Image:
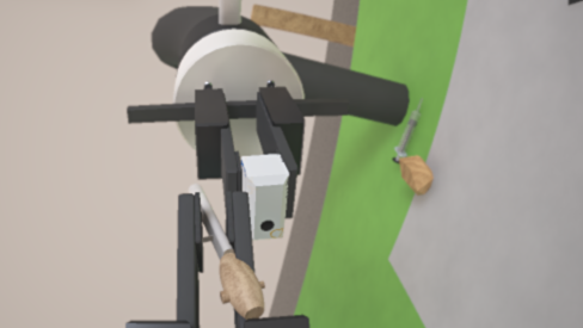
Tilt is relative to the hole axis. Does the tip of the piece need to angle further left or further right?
Further right

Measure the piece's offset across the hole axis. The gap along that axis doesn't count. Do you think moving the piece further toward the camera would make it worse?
Yes

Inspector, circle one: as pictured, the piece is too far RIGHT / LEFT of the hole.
Left

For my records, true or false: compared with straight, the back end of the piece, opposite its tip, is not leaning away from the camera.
False
